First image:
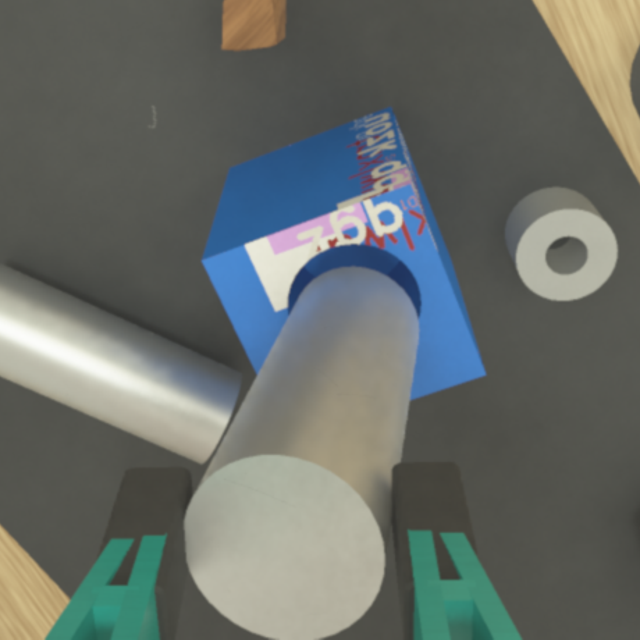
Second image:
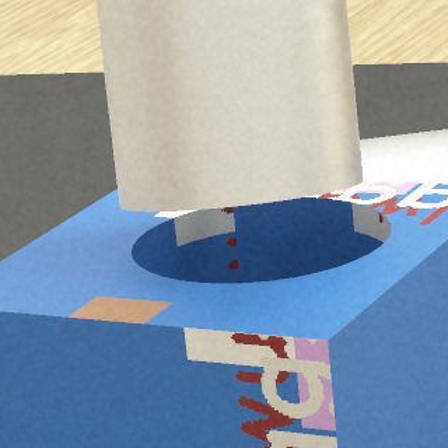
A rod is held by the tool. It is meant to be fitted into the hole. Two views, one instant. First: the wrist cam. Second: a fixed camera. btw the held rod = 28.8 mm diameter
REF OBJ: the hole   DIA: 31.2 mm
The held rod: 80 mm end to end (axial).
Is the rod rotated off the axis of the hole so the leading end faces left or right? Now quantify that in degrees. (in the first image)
8.7° right
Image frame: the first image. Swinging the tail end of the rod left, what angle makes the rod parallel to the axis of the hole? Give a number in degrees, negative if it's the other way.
-8.7
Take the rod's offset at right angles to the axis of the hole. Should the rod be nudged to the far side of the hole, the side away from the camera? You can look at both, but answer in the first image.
No
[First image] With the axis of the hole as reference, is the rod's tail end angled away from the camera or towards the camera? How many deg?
7.8° towards
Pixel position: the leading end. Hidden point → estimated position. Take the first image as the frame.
[355, 327]
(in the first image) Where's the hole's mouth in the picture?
[354, 304]
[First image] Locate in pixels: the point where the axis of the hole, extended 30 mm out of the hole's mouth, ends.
[358, 378]
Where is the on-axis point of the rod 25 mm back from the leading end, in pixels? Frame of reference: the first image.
[339, 376]
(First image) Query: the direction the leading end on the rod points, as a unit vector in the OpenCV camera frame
[0.17, -0.18, 0.97]
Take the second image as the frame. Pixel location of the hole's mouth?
[261, 238]
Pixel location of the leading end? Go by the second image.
[241, 193]
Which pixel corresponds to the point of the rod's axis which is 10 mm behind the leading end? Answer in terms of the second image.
[232, 108]
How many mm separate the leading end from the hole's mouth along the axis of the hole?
6 mm
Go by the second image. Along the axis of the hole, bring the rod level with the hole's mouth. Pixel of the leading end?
[246, 243]
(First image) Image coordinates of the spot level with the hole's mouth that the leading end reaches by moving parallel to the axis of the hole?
[354, 313]
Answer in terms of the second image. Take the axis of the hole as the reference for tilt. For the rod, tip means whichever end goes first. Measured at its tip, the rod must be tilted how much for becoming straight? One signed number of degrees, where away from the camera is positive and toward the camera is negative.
+11.7°
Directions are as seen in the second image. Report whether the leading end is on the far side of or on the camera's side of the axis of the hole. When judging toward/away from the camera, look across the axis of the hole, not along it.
camera's side
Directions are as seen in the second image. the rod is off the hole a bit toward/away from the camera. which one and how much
toward, 2 mm
